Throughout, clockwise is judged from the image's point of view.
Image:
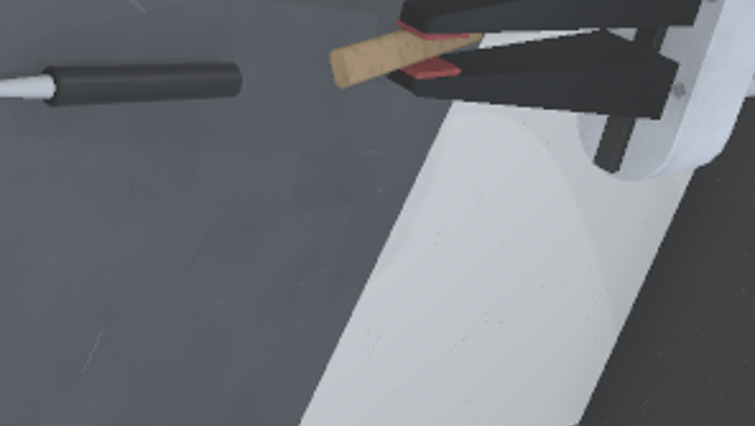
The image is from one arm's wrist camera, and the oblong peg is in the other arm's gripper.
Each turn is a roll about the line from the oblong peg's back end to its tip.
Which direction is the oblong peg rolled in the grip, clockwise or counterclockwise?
Counterclockwise
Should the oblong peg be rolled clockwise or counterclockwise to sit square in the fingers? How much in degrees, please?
28.5° clockwise
